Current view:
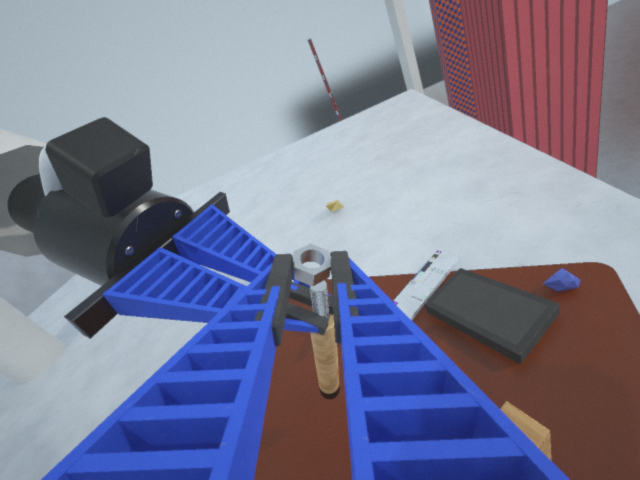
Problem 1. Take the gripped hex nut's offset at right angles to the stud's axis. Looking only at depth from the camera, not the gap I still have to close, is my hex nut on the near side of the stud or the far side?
It's on the near side.
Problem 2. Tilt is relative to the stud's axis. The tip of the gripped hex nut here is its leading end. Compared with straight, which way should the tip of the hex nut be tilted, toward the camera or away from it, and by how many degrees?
Toward the camera, 5°
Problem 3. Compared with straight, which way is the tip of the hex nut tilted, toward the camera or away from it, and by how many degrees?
Away from the camera, 5°
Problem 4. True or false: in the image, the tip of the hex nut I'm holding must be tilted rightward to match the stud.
True
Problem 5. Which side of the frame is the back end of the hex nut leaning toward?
Right
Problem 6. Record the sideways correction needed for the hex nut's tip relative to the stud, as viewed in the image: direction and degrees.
Right, 8°
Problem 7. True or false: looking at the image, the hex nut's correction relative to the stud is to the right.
True
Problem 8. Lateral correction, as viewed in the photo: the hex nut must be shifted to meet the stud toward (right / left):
Right
